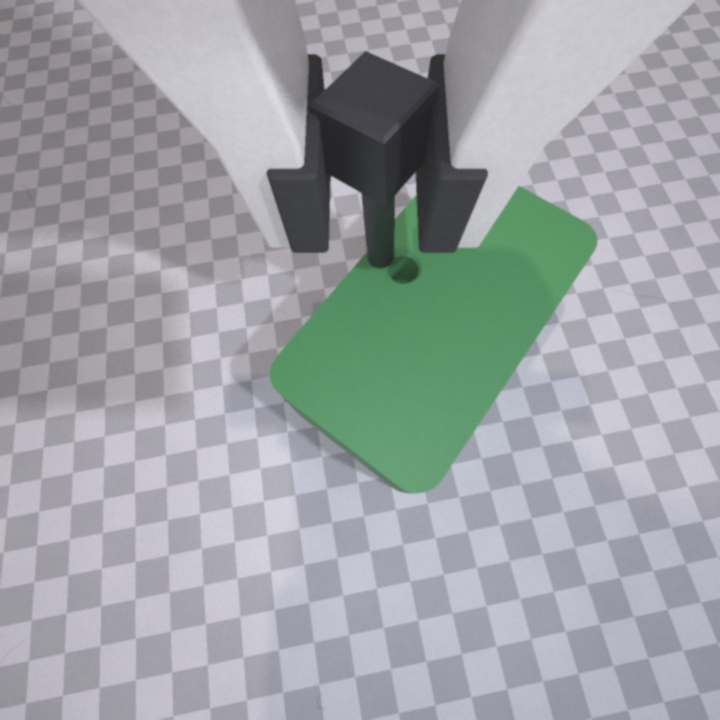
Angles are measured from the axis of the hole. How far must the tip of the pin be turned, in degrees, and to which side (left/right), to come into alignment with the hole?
3 degrees, left
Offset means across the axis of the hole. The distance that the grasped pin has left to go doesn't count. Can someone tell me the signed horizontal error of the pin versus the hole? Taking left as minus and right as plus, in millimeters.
-5.5 mm
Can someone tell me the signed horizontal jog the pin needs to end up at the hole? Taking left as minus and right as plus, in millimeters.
+5.5 mm
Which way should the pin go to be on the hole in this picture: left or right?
right
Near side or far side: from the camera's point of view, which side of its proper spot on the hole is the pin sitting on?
Far side
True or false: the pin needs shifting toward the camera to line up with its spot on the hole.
True
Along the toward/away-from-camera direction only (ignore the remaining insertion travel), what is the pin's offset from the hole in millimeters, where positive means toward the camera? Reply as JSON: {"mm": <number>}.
{"mm": -2.3}
